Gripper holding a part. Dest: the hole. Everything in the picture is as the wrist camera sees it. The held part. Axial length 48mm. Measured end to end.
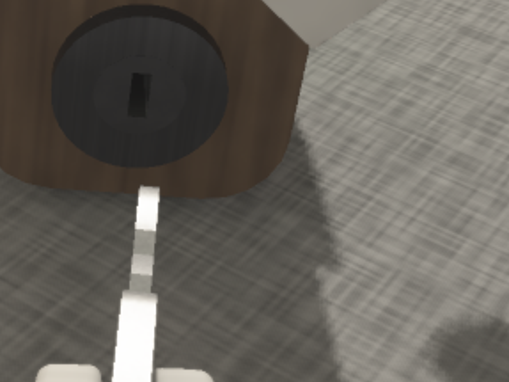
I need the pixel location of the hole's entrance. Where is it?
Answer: [139, 95]
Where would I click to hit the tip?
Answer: [149, 193]
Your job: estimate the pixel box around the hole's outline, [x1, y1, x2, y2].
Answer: [127, 72, 152, 117]
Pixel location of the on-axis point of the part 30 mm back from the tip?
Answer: [132, 367]
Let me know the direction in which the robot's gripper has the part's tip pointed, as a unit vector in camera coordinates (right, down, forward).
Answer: [0.12, -0.55, 0.83]
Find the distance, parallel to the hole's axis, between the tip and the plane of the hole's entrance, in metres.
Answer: 0.0255 m
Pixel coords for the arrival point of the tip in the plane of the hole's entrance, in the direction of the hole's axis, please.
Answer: [141, 82]
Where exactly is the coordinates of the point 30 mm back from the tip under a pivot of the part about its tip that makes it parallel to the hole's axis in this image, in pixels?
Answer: [161, 370]
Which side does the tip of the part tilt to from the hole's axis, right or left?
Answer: right
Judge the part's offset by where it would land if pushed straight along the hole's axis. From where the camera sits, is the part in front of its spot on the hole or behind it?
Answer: in front
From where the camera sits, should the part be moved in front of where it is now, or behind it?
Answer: behind
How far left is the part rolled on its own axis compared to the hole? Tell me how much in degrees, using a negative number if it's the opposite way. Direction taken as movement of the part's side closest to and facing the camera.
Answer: 2.0
